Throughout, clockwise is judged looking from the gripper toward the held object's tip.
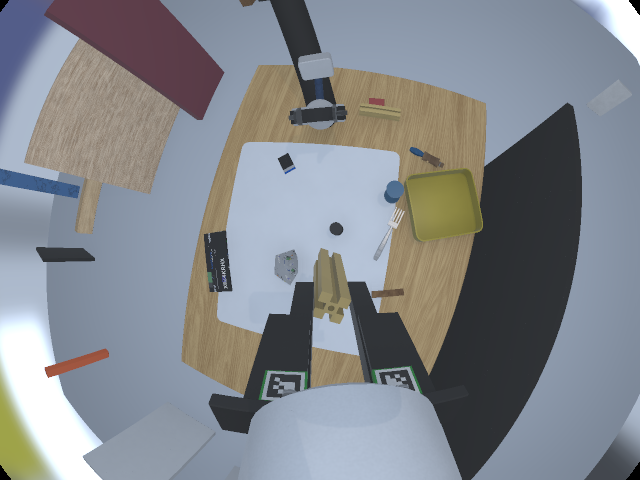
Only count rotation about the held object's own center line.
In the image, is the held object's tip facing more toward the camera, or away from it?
away
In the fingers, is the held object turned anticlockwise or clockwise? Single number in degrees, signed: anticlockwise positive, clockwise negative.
-20
